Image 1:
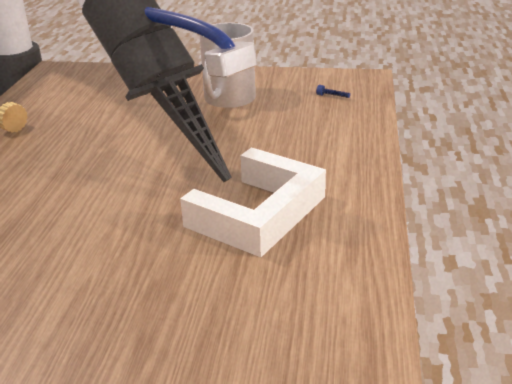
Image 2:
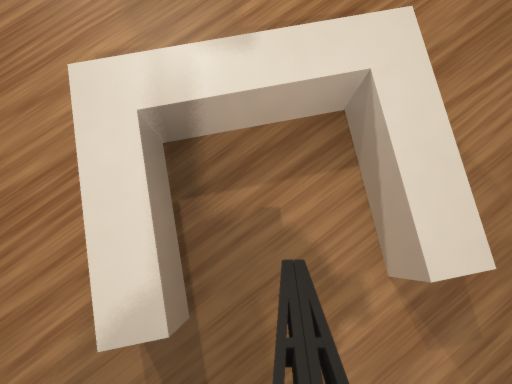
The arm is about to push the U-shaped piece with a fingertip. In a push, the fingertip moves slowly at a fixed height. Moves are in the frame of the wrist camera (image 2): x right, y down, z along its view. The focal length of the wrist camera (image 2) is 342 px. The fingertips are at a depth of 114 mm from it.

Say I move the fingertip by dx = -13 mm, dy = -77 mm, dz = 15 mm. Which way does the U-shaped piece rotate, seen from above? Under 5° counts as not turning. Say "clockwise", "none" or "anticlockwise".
none

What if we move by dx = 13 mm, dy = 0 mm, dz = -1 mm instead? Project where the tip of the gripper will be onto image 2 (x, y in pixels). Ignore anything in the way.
(332, 268)

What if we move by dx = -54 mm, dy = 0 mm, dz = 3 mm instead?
(133, 265)

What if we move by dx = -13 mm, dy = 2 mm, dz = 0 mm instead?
(253, 275)
